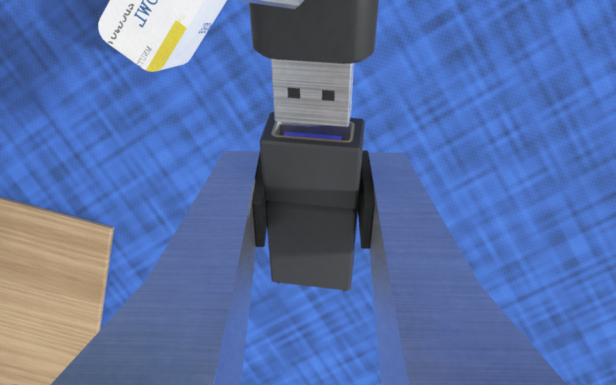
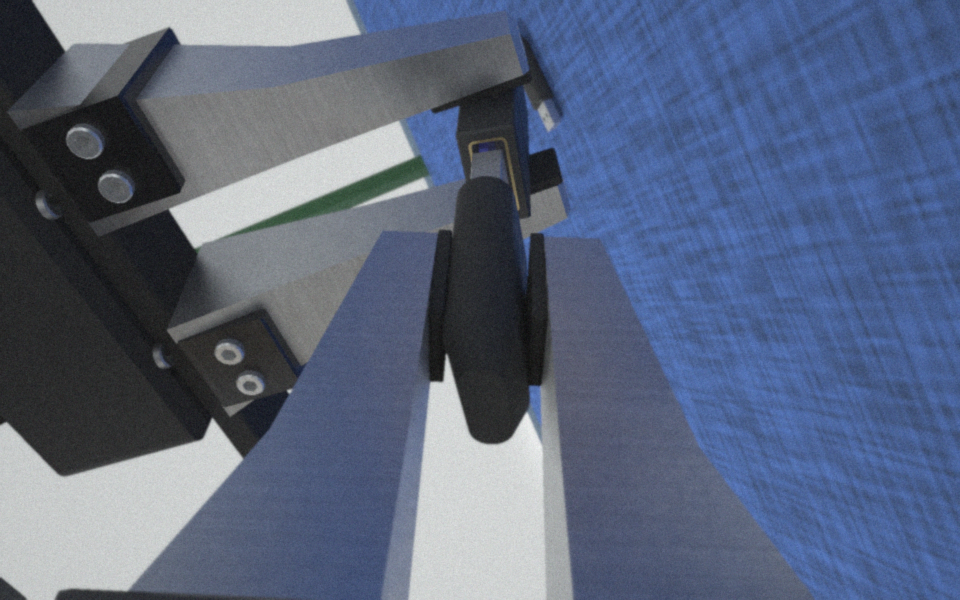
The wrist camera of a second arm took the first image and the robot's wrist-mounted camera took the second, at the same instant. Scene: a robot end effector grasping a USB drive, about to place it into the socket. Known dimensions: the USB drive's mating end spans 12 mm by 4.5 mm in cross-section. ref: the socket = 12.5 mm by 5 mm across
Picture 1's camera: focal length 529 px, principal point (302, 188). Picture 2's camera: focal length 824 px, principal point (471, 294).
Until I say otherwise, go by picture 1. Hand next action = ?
It's lined up and straight, so push it straight in.
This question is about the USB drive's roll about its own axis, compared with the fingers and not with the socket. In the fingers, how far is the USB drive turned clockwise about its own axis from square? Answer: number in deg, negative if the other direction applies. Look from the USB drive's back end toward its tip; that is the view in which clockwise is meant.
-11.9
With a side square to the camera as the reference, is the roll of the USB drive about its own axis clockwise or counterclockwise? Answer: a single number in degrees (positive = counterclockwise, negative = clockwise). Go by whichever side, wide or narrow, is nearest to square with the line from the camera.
-8.0
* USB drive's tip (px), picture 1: (313, 117)
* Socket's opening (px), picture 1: (313, 129)
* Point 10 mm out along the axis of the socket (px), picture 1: (313, 75)
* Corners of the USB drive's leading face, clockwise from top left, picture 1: (279, 106), (351, 112), (348, 128), (274, 122)
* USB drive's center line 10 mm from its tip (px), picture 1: (313, 61)
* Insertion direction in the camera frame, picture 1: [0.01, 0.74, 0.67]
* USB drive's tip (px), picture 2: (494, 185)
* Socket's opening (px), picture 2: (494, 178)
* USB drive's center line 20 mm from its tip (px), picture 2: (491, 263)
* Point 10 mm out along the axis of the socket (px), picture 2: (493, 213)
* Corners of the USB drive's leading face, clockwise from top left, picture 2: (471, 153), (502, 148), (515, 217), (486, 221)
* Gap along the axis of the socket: 2 mm
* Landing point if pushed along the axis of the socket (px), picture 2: (494, 177)
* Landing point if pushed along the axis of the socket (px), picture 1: (313, 129)
